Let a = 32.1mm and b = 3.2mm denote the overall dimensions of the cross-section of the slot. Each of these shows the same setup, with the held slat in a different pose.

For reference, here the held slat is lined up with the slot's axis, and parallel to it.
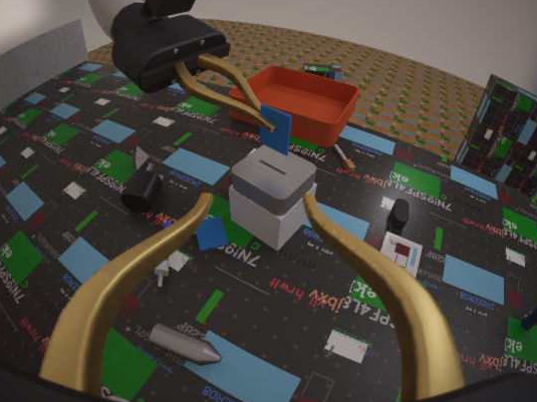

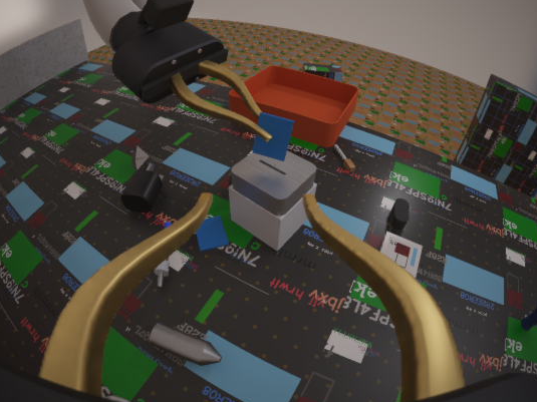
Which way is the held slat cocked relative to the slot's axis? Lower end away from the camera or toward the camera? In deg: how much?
11.0 degrees toward

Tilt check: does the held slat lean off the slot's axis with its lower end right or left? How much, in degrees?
8.6 degrees left
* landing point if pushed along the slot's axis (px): [267, 166]

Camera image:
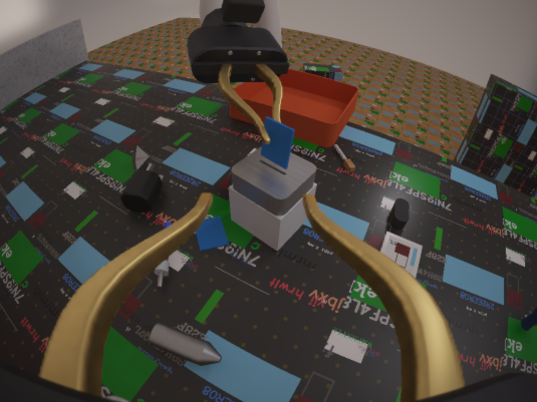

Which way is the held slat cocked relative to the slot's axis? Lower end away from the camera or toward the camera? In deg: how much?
6.0 degrees toward

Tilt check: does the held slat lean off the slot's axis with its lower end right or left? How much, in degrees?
4.5 degrees left
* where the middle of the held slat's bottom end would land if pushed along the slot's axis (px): [273, 169]

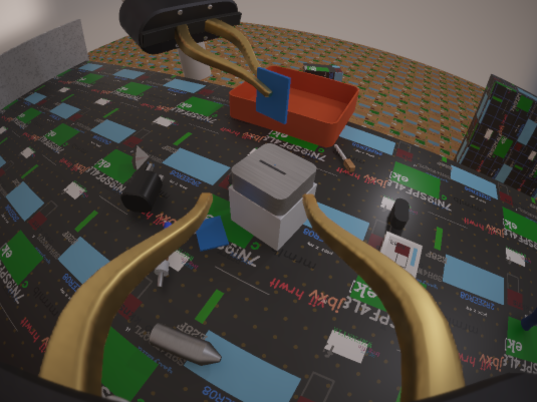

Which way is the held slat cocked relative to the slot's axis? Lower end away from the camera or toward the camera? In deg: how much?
0.3 degrees away

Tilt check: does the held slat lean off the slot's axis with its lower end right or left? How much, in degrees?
0.6 degrees left
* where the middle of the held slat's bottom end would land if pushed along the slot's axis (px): [268, 169]

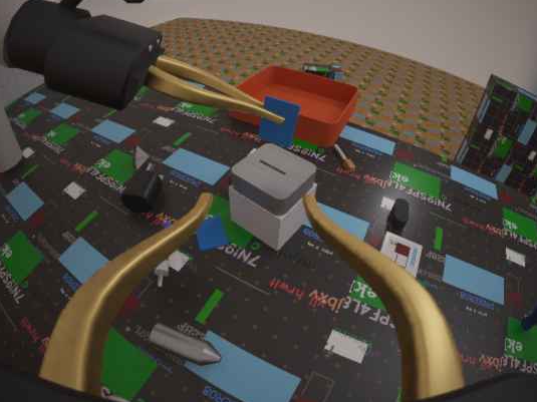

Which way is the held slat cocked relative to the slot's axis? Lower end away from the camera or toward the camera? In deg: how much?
10.0 degrees toward

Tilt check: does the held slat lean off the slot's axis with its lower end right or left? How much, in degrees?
8.2 degrees left
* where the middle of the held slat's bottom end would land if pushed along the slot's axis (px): [272, 167]

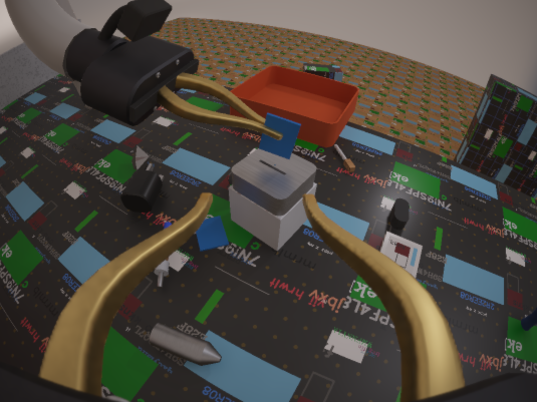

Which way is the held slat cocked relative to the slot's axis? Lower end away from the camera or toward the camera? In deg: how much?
2.4 degrees away

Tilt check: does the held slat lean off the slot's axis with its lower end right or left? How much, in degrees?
9.2 degrees left
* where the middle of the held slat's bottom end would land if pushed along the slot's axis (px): [273, 163]

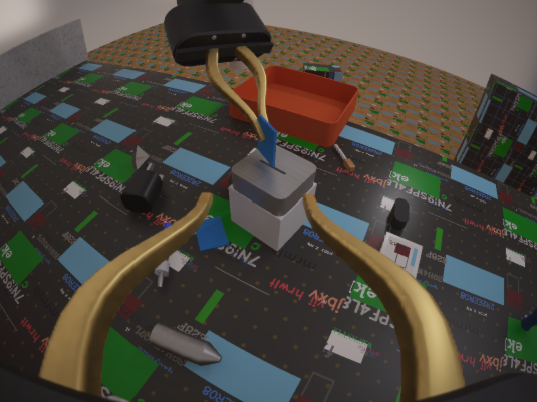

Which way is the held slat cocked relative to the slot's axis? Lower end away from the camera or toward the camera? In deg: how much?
1.3 degrees away

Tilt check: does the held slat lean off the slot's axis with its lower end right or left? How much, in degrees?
0.2 degrees left
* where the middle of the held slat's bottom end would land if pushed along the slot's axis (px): [265, 162]

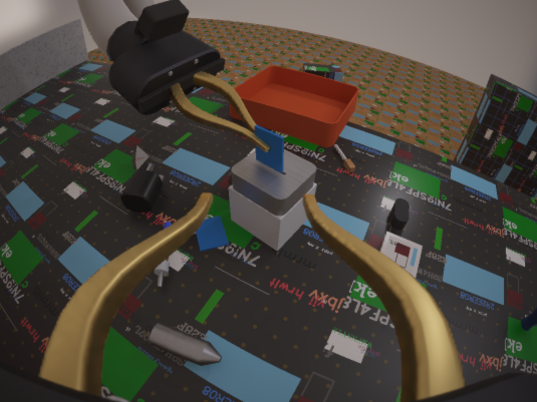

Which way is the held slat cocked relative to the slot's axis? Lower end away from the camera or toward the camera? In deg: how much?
2.8 degrees away

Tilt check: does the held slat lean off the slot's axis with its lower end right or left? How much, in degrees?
2.8 degrees right
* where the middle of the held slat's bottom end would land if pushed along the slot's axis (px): [269, 167]
